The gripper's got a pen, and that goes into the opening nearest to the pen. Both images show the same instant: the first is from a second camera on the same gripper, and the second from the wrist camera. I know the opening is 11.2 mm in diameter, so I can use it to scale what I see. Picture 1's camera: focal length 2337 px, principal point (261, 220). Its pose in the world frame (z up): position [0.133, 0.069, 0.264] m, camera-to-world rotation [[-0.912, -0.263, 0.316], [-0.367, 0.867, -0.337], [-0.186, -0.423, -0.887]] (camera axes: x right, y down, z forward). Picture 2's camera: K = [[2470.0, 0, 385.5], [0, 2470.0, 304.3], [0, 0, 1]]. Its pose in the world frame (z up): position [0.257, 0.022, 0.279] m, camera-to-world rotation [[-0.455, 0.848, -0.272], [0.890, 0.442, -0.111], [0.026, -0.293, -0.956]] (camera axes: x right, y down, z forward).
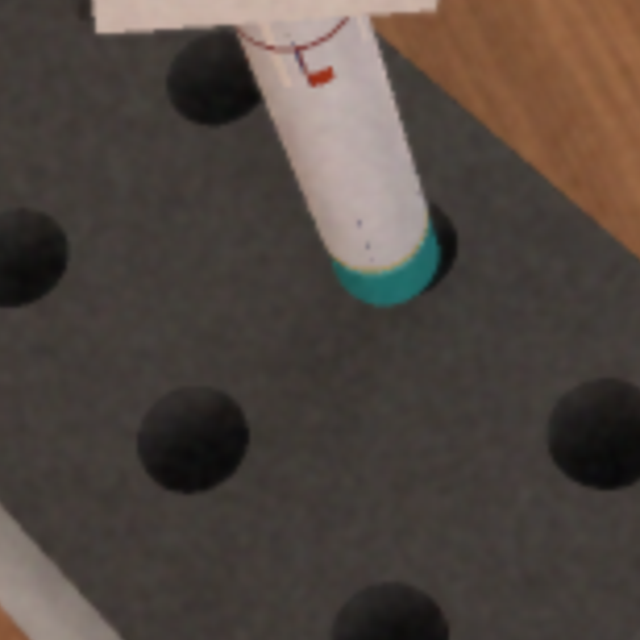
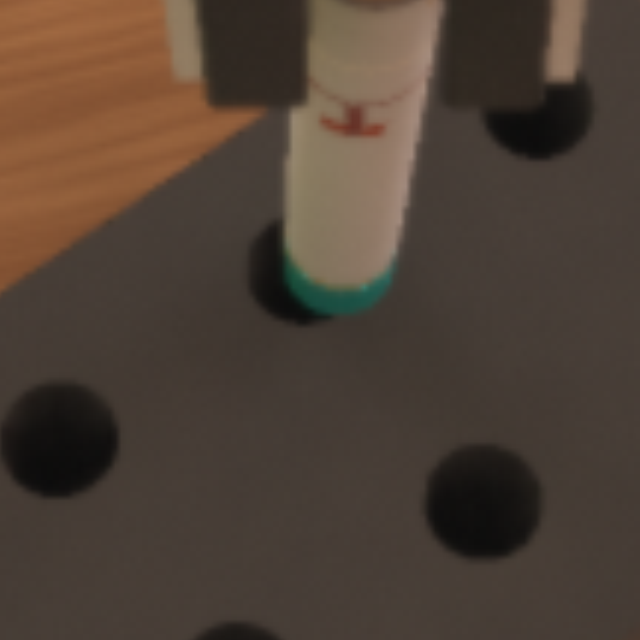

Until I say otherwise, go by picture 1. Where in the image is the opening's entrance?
(401, 246)
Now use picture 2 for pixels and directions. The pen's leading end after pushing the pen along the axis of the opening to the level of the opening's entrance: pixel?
(338, 280)
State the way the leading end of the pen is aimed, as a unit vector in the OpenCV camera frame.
[-0.05, 0.29, 0.96]
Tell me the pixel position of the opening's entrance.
(303, 268)
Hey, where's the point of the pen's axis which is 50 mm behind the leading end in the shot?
(361, 61)
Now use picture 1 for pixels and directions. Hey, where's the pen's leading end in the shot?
(387, 260)
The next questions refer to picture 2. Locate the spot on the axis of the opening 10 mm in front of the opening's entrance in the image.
(302, 235)
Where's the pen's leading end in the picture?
(338, 266)
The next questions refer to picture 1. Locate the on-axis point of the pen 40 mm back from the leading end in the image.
(321, 73)
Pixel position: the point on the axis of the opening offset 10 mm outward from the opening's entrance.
(388, 203)
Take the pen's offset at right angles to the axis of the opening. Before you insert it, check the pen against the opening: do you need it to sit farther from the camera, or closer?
Farther
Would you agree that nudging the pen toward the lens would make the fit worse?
Yes
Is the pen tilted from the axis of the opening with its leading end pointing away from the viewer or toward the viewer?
Away
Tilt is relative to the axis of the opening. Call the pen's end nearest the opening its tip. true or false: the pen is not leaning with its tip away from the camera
false
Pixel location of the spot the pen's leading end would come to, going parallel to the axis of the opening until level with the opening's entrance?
(393, 278)
